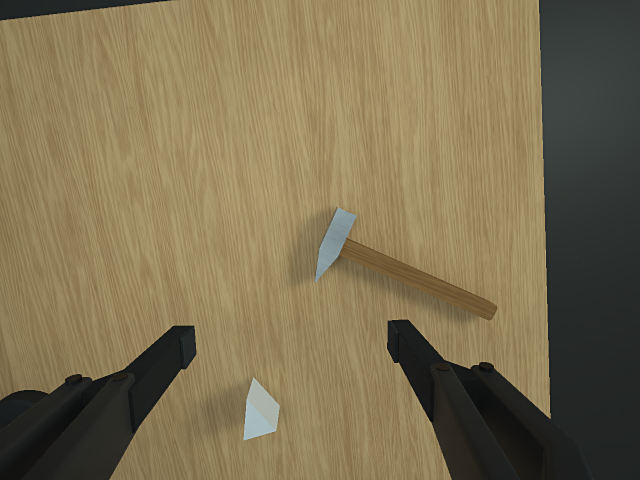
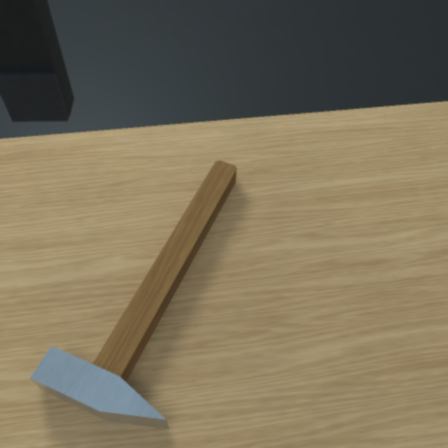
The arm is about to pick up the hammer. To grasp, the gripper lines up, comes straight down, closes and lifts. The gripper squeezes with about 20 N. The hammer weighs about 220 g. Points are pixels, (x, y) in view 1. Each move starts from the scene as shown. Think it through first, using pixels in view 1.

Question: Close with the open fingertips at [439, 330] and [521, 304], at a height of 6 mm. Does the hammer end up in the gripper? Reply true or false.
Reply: Way in: clear.
The fingers overlap it by 9 mm from their tips.
They meet a corner or a slope.
That's too steep for friction to hold.
Answer: false

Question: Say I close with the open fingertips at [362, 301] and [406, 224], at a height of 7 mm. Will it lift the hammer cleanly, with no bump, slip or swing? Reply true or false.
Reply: Way in: clear.
The fingers overlap it by 8 mm from their tips.
Width at the pads: 18 mm
Once gripped, the pads press on it head-on.
Weight: about 220 g
Center of mass: [344, 244], 47 mm horizontally from the middle of where it's gripped
The pads can hold that.
Answer: true

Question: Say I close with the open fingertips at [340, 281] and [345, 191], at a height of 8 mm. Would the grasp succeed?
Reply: Way in: clear.
The fingers overlap it by 13 mm from their tips.
Width at the pads: 51 mm
Once gripped, the pads press on it about 20° from head-on.
Weight: about 220 g
Center of mass: [344, 244], 9 mm horizontally from the middle of where it's gripped
The pads can hold that.
Answer: Yes

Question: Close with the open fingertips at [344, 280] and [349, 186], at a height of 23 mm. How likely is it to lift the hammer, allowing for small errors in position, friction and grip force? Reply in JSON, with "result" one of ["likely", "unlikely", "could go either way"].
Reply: Way in: clear.
Between the pads: nothing. They close 3 mm short of it.
Answer: {"result": "unlikely"}

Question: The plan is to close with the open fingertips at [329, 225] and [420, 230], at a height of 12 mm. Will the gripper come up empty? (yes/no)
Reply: Way in: a finger hits the hammer at [328, 233].
Answer: yes

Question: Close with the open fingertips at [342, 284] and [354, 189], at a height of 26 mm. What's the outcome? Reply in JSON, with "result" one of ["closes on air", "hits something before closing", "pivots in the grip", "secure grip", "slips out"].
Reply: Way in: clear.
Between the pads: nothing. They close 6 mm short of it.
Answer: {"result": "closes on air"}
